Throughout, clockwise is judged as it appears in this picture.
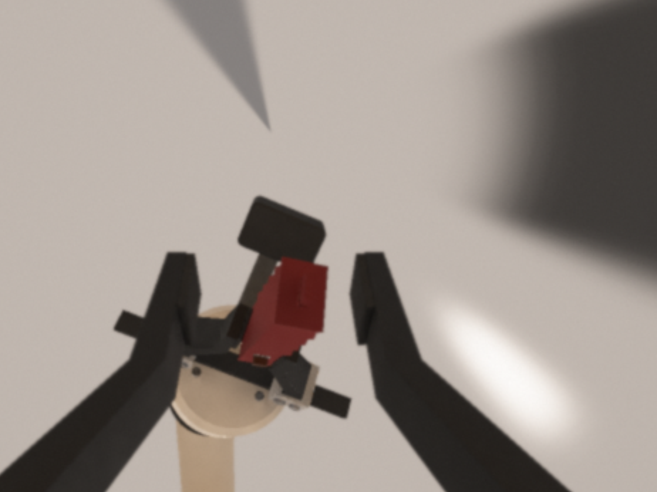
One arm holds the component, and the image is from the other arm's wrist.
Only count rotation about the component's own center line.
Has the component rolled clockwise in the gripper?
No

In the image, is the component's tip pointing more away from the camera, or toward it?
Toward

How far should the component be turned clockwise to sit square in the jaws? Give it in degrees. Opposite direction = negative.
11
